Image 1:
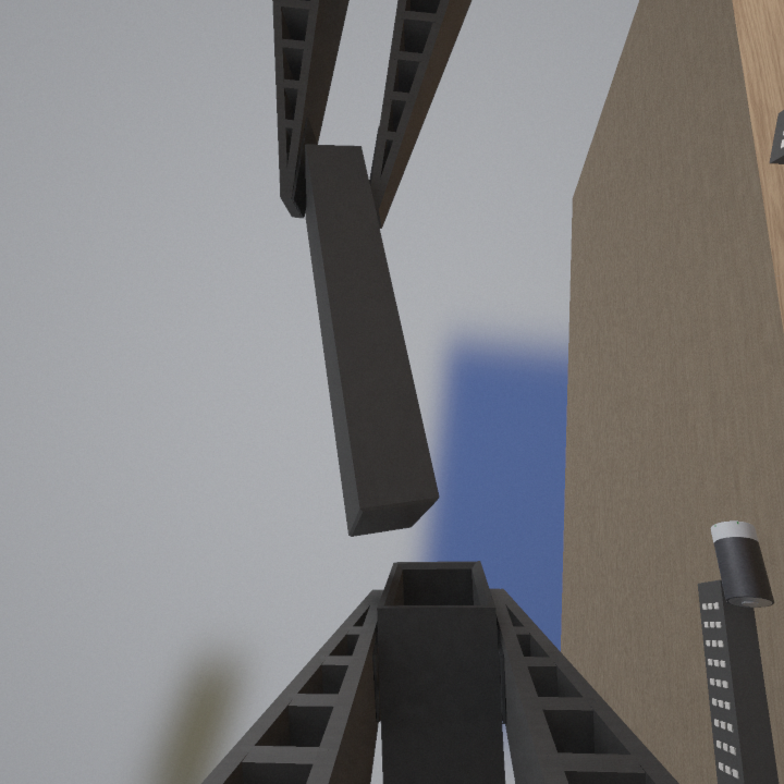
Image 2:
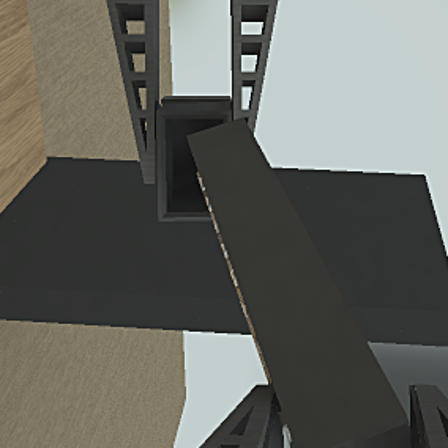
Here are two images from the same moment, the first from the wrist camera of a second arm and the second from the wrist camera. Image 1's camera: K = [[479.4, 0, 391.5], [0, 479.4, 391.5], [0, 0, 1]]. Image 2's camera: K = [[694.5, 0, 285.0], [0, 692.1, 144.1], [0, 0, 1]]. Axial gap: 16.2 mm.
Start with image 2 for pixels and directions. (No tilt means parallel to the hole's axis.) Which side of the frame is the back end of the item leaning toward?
Right

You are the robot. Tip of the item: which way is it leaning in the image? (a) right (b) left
b

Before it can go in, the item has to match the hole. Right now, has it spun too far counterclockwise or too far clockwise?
counterclockwise

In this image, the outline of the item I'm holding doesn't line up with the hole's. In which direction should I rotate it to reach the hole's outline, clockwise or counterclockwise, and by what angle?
Clockwise, 17°.

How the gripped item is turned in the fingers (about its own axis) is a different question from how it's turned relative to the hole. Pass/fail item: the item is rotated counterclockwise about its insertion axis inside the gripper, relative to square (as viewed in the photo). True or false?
True

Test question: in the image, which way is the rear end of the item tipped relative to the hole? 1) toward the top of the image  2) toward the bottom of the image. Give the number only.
2

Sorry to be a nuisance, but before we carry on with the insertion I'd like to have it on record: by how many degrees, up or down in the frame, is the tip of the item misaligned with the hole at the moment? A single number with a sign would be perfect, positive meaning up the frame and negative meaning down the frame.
+19°

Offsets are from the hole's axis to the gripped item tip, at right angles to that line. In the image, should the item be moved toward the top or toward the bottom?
Bottom

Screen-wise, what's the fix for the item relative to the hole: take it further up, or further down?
Take it further down on the screen.

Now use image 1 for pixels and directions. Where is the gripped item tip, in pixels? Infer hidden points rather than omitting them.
[390, 520]

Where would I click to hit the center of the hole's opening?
[436, 581]

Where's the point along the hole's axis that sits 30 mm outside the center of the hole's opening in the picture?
[431, 466]

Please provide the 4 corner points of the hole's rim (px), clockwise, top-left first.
[402, 564], [471, 563], [481, 603], [391, 603]

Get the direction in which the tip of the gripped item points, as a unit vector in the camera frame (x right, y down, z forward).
[0.18, 0.89, -0.42]

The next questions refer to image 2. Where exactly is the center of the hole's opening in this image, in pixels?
[194, 166]

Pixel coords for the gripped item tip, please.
[228, 167]

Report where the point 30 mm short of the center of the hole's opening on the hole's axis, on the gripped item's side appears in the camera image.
[192, 181]

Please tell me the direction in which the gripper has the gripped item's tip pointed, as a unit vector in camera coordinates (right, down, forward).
[-0.27, -0.43, 0.86]

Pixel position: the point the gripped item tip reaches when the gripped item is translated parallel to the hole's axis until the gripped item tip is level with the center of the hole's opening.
[226, 160]

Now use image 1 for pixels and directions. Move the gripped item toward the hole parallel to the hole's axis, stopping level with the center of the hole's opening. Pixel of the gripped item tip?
[392, 583]
